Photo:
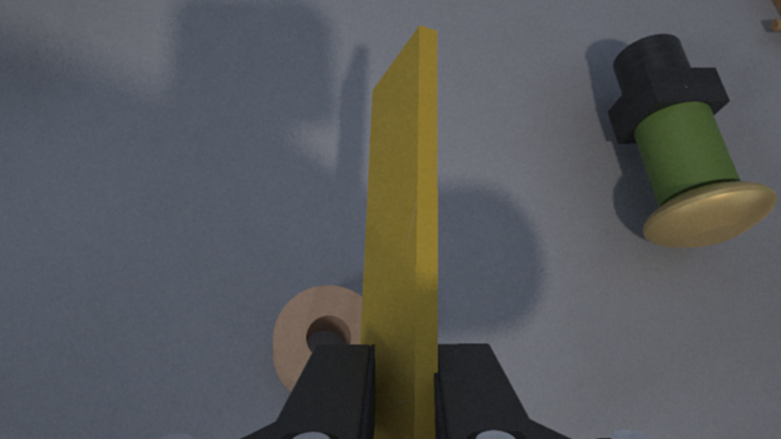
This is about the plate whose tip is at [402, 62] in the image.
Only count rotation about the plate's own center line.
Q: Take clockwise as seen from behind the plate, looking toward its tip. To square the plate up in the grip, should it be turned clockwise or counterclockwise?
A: Counterclockwise
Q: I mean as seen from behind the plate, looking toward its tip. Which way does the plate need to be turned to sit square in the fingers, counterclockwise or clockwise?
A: Counterclockwise
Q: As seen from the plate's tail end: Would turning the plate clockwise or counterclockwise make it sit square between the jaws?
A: Counterclockwise
